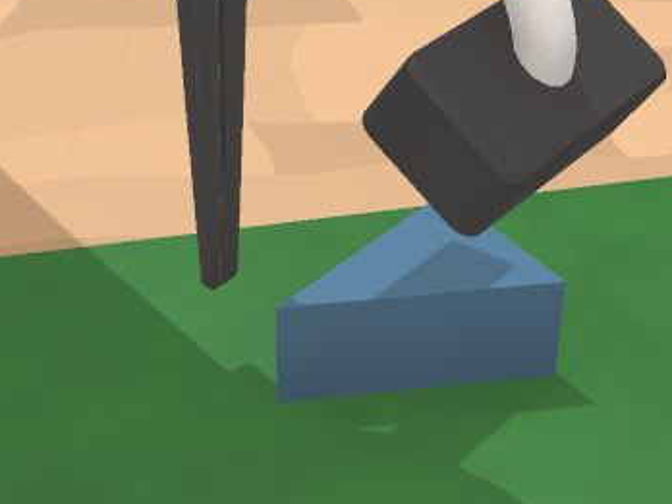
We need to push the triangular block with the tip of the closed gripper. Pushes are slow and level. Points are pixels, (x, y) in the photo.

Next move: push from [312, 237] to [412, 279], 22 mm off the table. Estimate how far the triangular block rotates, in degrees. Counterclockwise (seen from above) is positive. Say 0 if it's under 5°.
0
